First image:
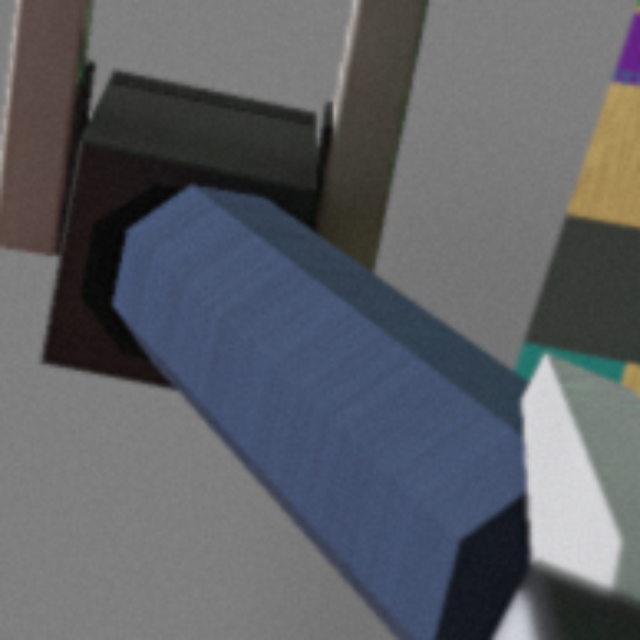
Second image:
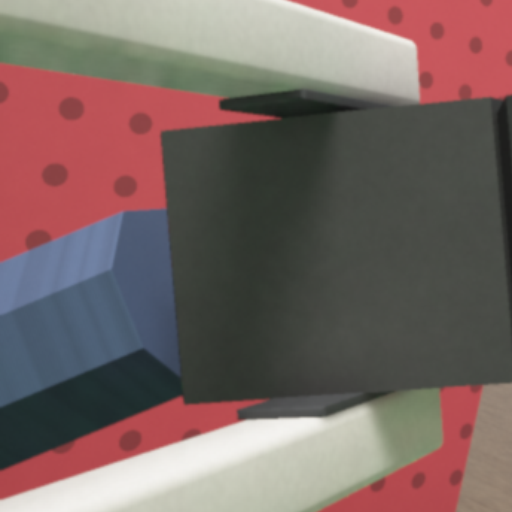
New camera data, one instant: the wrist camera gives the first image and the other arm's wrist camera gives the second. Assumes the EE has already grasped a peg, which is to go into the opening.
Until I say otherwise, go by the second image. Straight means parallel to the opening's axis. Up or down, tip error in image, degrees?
Up 18°
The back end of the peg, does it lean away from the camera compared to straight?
No
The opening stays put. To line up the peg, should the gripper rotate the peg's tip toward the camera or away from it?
Rotate the tip 5° toward the camera.
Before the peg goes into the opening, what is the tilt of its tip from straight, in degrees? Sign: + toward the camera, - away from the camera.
-5°
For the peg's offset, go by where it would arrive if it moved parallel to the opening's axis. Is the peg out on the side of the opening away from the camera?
No
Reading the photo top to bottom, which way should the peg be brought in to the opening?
Toward the top
